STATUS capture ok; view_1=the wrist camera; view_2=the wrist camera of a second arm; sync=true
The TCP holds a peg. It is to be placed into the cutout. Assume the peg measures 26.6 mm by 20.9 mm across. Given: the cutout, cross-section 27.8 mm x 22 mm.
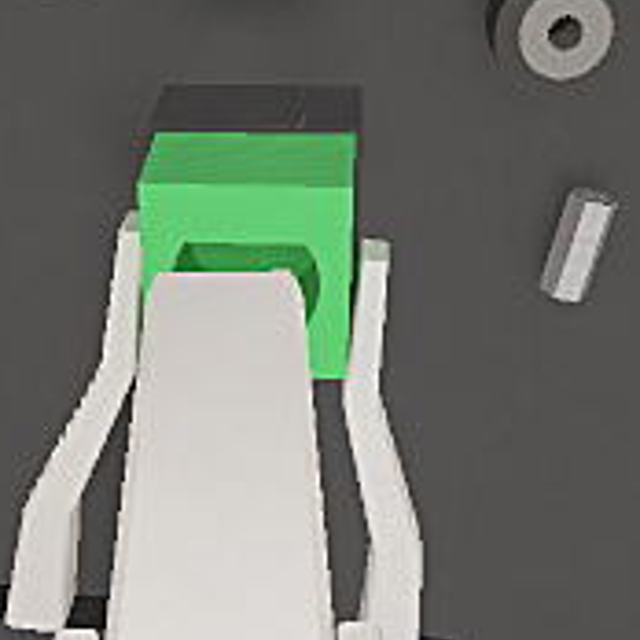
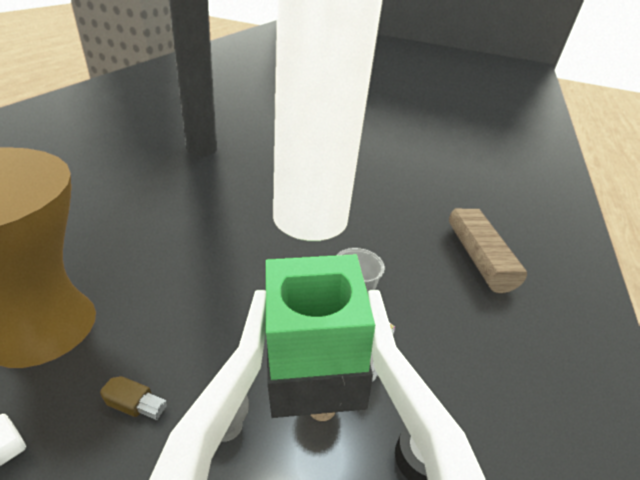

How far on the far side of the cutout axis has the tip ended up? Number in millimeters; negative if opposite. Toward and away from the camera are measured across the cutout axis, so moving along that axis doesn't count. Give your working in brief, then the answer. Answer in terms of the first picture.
The first picture: tip at (225, 310), cutout at (245, 285)
The second picture: tip at (310, 220), cutout at (316, 289)
Let g be the gap along the axis, d the offset away from the first picture's camera, and s the offset to the right in the first picture
s ≈ -2.8 mm
In the first picture it looks 4.6 mm out along the axis: 0.42 g + 0.91 d + 0.01 s = 4.6
In the second picture it looks 24.7 mm out along the axis: 0.7 g - 0.71 d - 0.04 s = 24.7
Solving: g = 27.4 mm, d = -7.6 mm
=> -7.6
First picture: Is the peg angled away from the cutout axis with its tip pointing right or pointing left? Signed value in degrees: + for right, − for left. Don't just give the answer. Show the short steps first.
Tip at (225, 310)
50 mm back along its center line: (222, 462)
If it were straight, that would be at (196, 464)
The difference has a component of 25.6 px right
At about 7.17 px/mm, that's 25.6 / 7.17 = 3.6 mm
Its back end leans asin(3.6 / 50) = 4° that way, so its tip points left
=> -4
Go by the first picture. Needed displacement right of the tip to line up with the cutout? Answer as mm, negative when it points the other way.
+2.8
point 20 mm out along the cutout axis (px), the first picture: (237, 333)
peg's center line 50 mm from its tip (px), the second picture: (322, 76)
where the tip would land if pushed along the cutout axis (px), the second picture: (310, 275)
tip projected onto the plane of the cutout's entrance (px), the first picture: (237, 246)
